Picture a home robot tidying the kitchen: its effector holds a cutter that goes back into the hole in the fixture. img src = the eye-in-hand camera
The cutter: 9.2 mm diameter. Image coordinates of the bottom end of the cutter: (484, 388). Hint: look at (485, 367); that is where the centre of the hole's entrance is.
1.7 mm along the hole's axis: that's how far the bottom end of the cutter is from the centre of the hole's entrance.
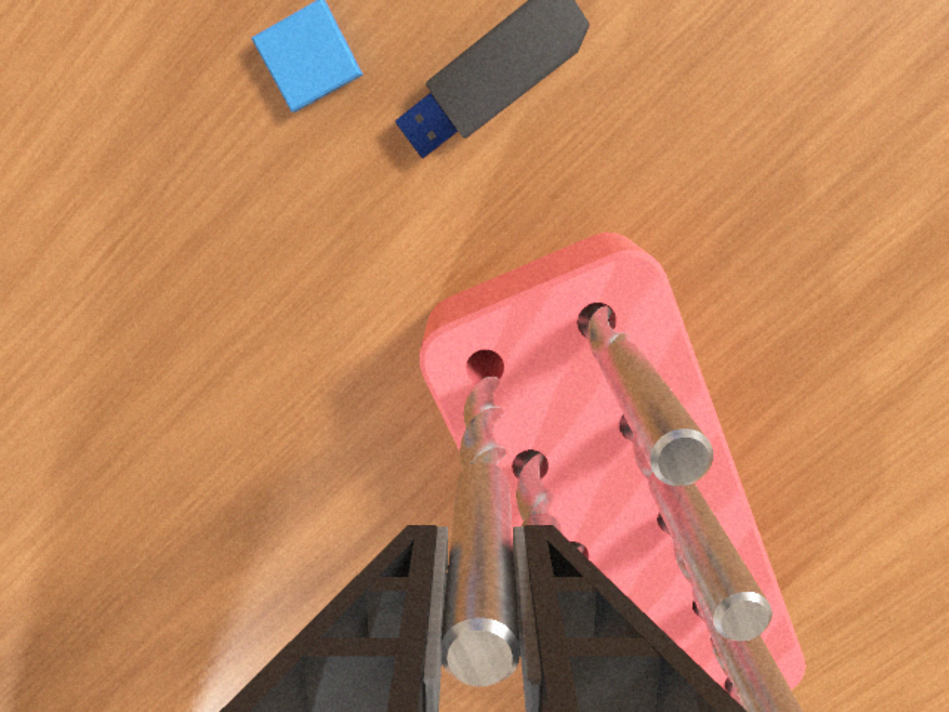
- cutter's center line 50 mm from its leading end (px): (482, 469)
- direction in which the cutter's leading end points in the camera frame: [0.02, -0.25, 0.97]
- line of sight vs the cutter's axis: 17 degrees
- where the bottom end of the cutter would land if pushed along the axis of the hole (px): (484, 386)
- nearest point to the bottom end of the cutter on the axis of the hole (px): (485, 369)
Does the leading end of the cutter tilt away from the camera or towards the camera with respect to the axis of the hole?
away
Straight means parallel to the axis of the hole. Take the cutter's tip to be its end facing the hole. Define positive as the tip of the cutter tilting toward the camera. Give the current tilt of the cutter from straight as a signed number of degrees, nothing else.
-3
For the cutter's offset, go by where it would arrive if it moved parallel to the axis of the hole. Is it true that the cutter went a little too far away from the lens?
Yes
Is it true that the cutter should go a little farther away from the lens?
No
